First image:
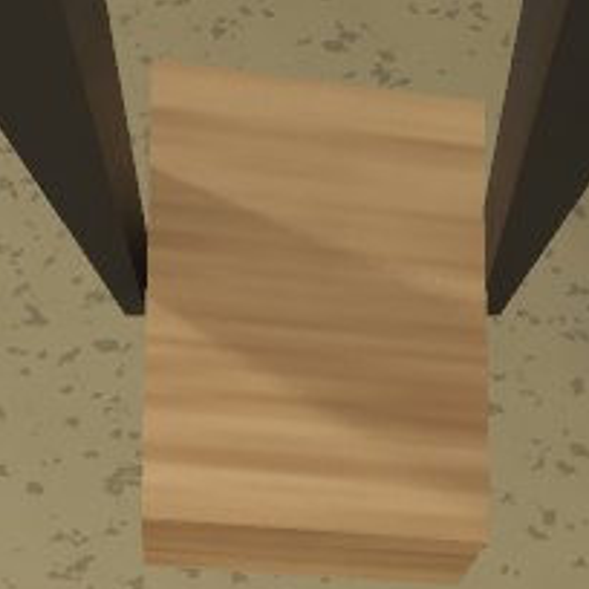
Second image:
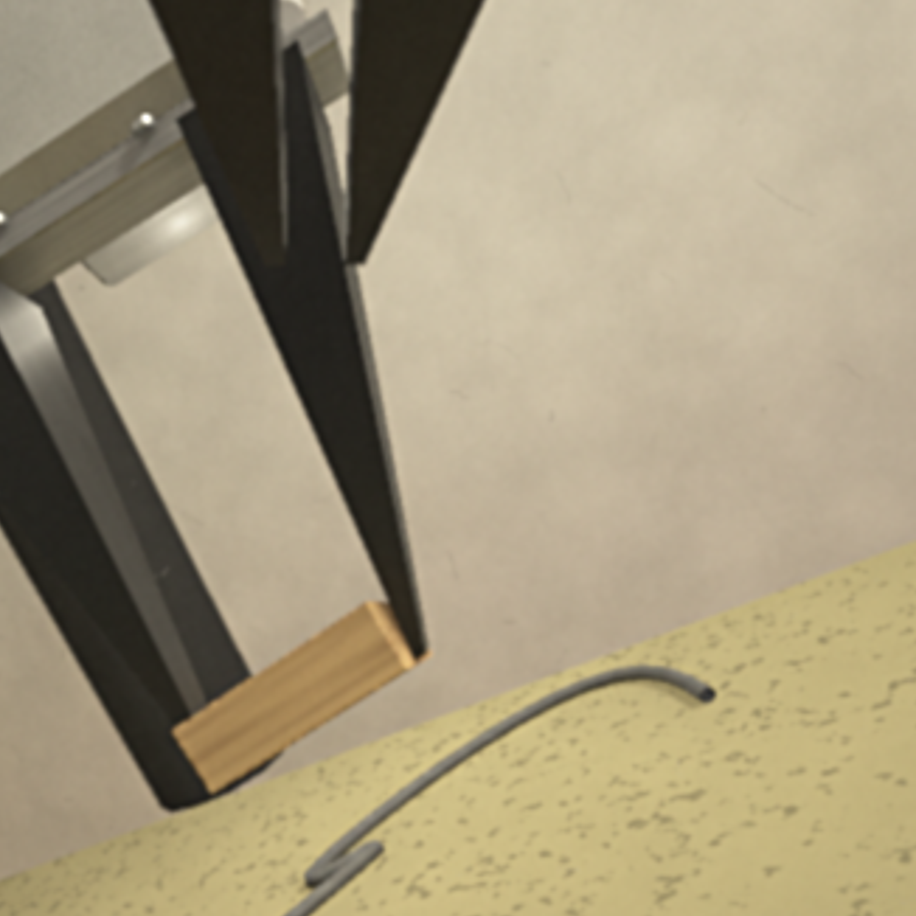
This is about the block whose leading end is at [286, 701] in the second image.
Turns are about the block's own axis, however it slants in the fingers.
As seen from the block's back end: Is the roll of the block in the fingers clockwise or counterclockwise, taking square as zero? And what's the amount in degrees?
Clockwise, 8°
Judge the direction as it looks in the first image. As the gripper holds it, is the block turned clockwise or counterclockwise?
Clockwise
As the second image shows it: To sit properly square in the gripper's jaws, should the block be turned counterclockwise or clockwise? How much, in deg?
Clockwise, 8°
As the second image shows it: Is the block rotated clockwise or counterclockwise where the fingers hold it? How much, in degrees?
Counterclockwise, 8°
